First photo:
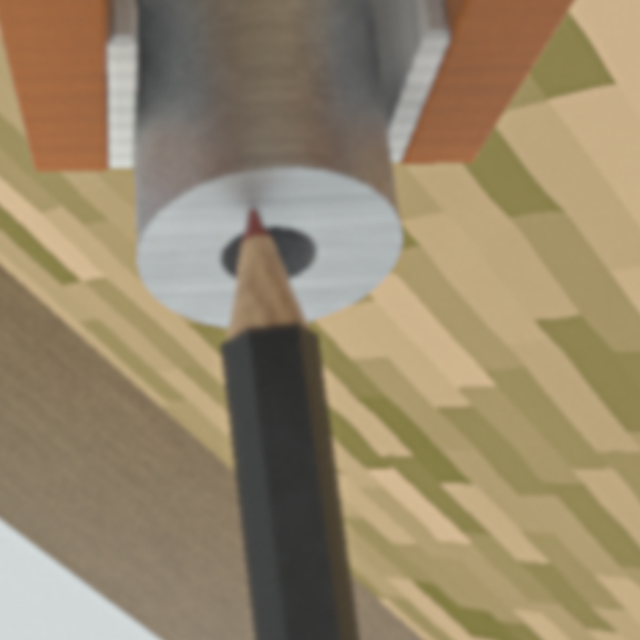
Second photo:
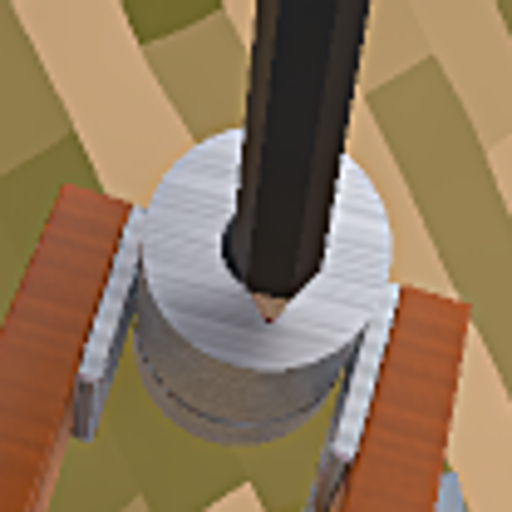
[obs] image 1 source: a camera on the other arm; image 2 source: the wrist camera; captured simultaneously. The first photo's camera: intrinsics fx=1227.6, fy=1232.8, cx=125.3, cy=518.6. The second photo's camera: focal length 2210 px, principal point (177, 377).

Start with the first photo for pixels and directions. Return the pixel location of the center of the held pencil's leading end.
(252, 210)

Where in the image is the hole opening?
(268, 256)

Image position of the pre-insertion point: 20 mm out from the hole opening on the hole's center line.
(286, 477)

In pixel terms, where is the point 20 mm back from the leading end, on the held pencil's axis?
(284, 463)

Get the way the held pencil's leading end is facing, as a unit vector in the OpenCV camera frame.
[-0.10, -0.98, 0.20]

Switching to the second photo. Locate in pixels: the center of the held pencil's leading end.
(268, 319)

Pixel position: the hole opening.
(266, 246)

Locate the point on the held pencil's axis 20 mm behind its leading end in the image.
(284, 201)

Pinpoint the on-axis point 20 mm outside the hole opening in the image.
(287, 178)

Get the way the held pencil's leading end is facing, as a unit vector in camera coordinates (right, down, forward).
[-0.03, 0.42, 0.91]

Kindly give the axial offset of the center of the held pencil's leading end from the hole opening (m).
0.0002

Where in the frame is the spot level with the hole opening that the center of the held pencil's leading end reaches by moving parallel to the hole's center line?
(268, 320)

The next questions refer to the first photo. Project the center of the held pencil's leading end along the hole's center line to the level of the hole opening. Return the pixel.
(252, 208)

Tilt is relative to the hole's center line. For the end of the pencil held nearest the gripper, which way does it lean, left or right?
right

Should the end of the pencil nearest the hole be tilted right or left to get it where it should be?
right

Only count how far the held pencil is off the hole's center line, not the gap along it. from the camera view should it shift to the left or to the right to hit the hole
to the right

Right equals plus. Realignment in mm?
0.9 mm

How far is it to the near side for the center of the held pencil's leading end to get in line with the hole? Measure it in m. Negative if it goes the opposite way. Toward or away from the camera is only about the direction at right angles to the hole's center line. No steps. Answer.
-0.0063

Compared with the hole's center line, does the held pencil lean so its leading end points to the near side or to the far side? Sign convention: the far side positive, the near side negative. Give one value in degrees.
-13.2
